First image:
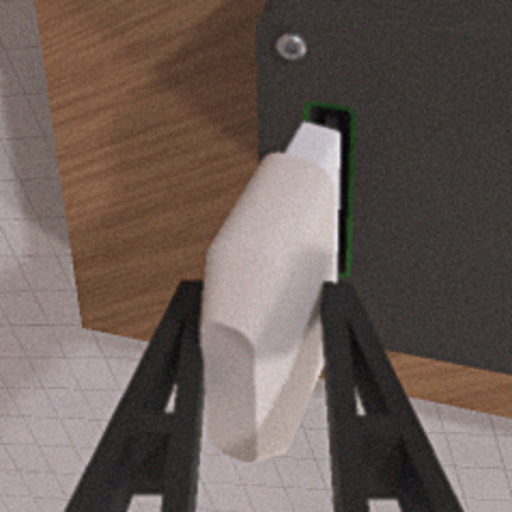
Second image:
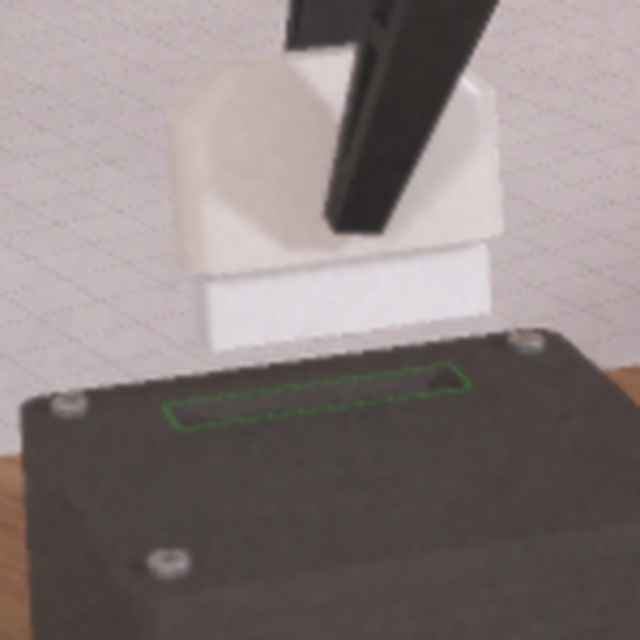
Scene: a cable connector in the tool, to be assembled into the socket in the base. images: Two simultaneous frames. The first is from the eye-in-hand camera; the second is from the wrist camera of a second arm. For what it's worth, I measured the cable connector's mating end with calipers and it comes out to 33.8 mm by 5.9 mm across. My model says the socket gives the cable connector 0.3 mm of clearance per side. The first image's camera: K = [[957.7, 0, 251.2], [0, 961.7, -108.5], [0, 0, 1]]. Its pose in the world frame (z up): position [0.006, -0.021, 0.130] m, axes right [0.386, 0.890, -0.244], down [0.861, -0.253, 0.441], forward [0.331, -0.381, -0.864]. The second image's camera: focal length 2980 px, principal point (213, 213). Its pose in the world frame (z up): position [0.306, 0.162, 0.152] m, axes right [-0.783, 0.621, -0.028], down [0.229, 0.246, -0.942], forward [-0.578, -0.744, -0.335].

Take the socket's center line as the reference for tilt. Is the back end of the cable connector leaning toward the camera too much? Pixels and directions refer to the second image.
No
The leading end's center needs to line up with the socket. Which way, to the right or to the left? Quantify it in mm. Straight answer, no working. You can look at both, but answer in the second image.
3.4 mm left
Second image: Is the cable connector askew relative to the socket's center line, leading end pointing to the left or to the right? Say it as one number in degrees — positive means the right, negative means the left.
+3
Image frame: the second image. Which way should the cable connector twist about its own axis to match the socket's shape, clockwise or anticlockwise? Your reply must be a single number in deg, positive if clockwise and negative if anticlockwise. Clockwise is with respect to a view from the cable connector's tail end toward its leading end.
0
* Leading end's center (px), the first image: (320, 213)
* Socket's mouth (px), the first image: (328, 193)
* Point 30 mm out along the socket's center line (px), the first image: (288, 355)
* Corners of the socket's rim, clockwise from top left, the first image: (308, 104), (351, 110), (346, 274), (307, 267)
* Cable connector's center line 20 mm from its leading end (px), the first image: (268, 317)
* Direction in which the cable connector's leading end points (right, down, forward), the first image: [0.40, -0.42, 0.81]
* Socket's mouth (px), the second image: (317, 396)
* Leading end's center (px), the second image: (346, 329)
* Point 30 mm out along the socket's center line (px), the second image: (313, 149)
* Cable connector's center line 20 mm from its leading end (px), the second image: (333, 157)
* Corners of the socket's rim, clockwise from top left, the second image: (166, 406), (448, 366), (468, 386), (181, 427)
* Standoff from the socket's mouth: 7.9 mm
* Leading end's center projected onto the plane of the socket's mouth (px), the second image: (347, 392)
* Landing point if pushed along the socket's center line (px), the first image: (329, 176)
